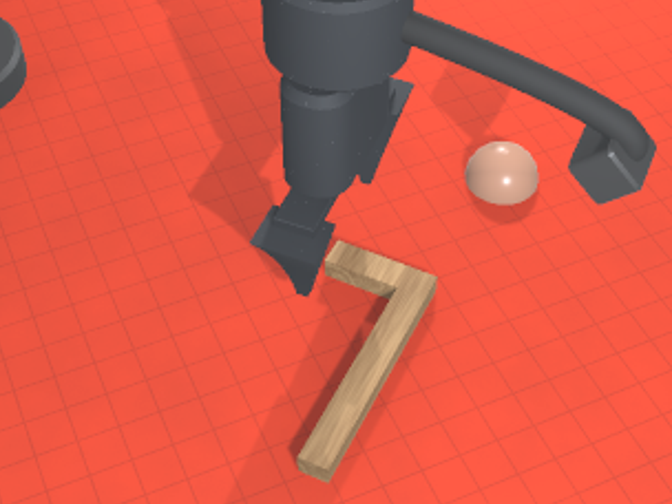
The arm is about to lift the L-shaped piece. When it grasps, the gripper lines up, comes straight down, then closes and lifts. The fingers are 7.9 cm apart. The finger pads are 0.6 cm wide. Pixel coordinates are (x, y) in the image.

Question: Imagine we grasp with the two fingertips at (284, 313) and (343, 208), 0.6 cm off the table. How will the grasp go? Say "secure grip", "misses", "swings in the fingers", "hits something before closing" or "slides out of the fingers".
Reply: misses
